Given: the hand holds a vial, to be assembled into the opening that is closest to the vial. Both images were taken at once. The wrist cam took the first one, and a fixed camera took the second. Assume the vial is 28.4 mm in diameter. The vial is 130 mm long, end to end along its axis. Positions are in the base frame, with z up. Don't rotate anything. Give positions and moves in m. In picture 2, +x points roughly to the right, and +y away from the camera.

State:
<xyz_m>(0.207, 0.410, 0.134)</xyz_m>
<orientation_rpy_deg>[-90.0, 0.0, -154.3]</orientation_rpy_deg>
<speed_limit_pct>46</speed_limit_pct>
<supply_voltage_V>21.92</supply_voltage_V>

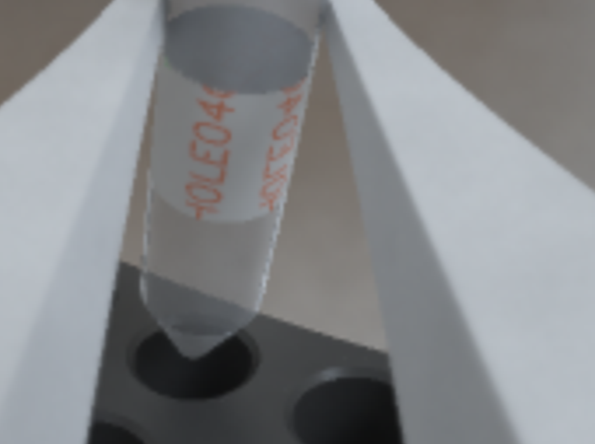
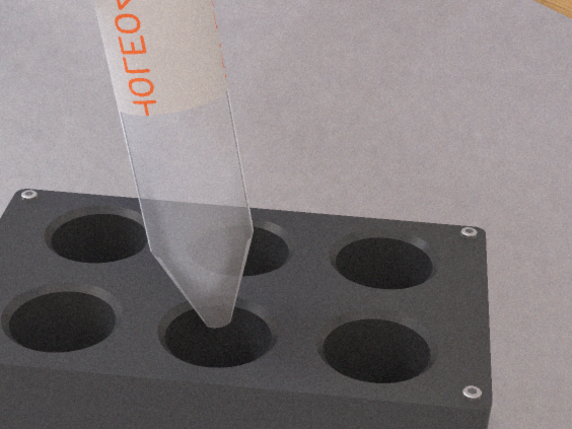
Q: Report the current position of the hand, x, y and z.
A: (0.207, 0.410, 0.134)
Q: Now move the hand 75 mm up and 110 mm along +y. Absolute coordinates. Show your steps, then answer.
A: Now at (0.207, 0.410, 0.134)
Move by (0.000, 0.110, 0.075)
x: 0.207 + 0.000 = 0.207
y: 0.410 + 0.110 = 0.520
z: 0.134 + 0.075 = 0.209
=> (0.207, 0.520, 0.209)
